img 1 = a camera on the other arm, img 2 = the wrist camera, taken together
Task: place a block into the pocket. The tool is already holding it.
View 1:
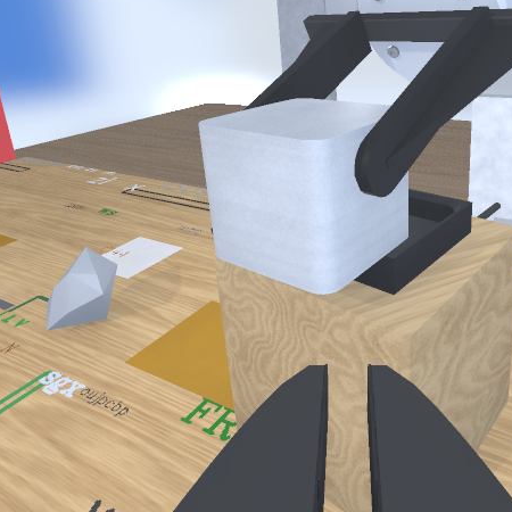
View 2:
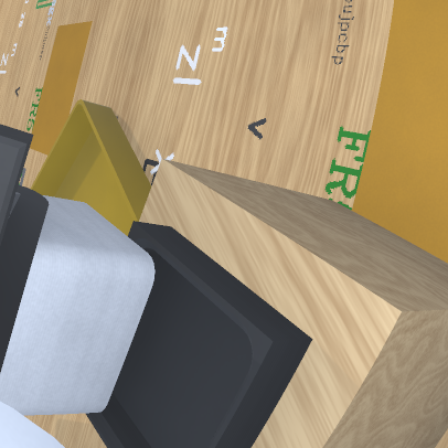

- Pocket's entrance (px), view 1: [372, 210]
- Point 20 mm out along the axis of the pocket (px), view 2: [70, 374]
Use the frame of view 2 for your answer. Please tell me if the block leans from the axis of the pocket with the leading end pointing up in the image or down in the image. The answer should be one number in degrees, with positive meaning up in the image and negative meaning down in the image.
0
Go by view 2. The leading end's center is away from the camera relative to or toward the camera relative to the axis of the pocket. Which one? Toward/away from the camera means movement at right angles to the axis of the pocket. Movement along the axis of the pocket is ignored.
Away
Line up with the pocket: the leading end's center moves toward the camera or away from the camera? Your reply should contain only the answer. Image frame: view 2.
Toward
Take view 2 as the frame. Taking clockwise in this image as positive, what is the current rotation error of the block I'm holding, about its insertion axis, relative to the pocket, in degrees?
-3°
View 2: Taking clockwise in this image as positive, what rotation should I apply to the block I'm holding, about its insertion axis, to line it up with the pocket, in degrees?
+3°
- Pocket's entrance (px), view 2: [148, 372]
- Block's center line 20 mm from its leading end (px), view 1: [310, 181]
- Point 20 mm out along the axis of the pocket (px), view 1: [370, 155]
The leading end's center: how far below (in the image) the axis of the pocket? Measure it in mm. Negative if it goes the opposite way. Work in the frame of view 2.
-16.9
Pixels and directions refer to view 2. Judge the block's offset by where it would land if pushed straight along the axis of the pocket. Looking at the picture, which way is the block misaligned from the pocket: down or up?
Up
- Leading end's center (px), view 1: [314, 243]
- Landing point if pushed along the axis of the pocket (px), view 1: [314, 244]
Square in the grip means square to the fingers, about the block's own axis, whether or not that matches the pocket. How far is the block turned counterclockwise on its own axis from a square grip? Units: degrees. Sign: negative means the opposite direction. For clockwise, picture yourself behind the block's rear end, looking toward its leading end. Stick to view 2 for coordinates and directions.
3
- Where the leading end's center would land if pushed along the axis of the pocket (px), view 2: [89, 302]
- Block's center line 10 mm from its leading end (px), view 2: [55, 300]
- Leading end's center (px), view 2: [89, 302]
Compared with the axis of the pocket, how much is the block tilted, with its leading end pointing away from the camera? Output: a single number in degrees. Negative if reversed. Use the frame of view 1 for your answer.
0
